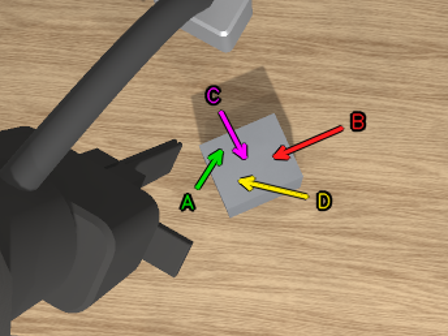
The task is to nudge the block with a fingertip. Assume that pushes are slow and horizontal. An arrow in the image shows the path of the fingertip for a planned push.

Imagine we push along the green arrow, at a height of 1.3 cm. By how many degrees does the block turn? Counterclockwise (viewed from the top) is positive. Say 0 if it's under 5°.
-29
